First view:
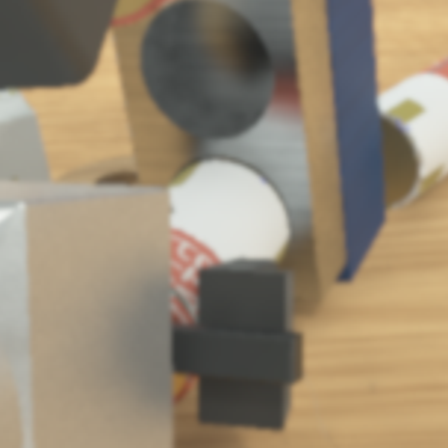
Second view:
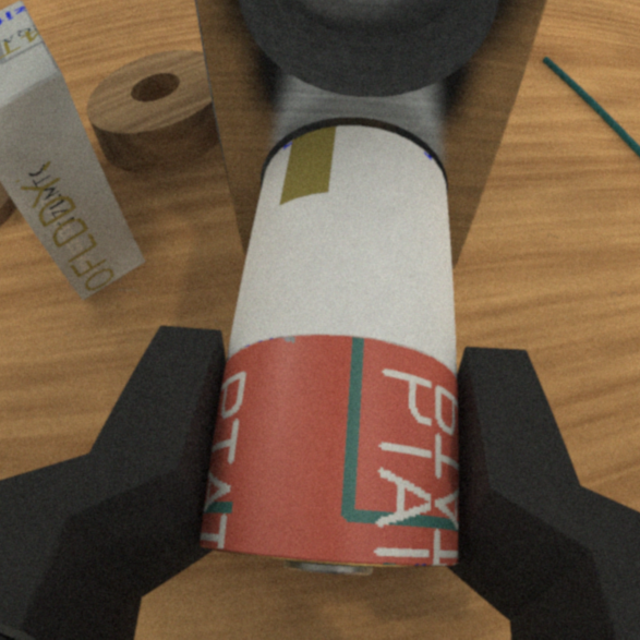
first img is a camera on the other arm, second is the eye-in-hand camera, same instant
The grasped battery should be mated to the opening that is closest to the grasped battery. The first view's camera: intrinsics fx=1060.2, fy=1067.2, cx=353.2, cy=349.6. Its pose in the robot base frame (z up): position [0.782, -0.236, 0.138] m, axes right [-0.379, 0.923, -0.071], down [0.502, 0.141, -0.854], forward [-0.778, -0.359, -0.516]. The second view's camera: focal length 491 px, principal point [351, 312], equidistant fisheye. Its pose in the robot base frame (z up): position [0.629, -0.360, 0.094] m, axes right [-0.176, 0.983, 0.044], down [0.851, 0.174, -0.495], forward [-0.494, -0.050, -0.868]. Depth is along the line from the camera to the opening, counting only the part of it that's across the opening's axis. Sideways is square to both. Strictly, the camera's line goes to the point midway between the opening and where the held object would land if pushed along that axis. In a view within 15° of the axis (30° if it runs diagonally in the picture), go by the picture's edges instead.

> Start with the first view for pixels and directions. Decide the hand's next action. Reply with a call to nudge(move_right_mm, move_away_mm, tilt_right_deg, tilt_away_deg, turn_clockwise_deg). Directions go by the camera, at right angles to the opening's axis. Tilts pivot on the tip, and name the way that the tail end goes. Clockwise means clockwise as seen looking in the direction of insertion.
nudge(-0.4, -0.2, 0, -1, 0)
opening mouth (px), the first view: [227, 218]
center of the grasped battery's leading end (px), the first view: [227, 221]
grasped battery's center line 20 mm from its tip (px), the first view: [197, 257]
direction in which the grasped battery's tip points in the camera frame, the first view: [0.27, -0.53, 0.81]
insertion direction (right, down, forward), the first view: [0.26, -0.52, 0.82]
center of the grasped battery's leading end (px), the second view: [354, 194]
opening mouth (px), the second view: [353, 191]
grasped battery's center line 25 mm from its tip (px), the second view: [345, 316]
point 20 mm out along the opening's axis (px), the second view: [347, 283]
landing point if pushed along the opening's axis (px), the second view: [354, 192]
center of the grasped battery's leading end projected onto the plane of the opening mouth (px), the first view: [228, 220]
